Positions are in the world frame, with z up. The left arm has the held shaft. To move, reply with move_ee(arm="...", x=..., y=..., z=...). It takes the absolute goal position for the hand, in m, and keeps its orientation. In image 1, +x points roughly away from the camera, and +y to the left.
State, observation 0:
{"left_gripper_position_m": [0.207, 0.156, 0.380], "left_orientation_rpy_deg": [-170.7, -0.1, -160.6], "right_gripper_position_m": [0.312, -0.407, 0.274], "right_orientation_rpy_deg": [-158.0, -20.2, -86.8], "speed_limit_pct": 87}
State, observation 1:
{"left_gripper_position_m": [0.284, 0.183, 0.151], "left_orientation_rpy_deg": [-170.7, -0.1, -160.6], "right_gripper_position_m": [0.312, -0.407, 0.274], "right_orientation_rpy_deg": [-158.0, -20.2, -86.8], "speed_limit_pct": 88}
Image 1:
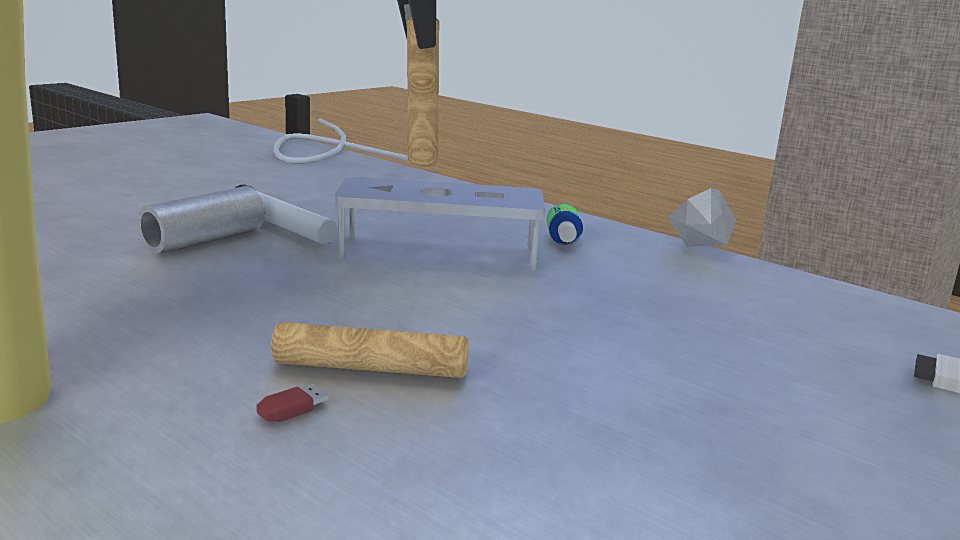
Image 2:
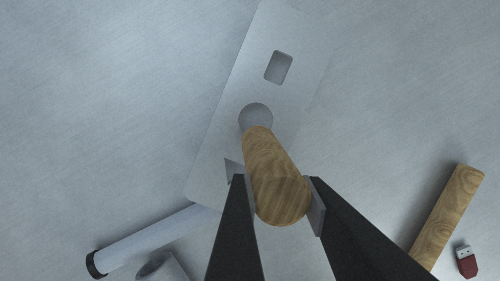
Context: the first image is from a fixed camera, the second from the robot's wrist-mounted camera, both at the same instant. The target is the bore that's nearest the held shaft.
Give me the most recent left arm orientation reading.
[-170.7, -0.1, -160.6]

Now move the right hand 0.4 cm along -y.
move_ee(arm="right", x=0.312, y=-0.411, z=0.274)

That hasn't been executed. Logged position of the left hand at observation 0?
[0.207, 0.156, 0.380]

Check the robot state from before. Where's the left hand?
[0.284, 0.183, 0.151]
